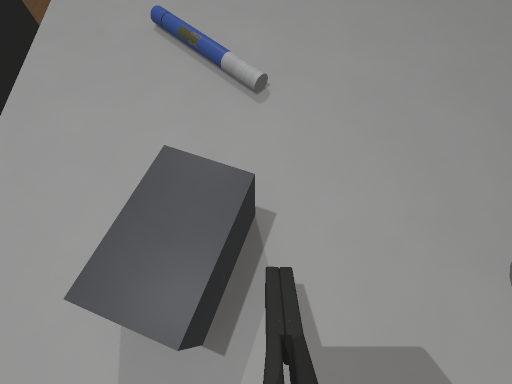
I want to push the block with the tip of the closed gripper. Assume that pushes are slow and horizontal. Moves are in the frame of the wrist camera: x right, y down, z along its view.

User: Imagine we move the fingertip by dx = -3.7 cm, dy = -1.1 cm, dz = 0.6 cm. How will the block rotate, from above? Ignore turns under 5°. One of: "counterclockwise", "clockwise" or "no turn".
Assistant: no turn
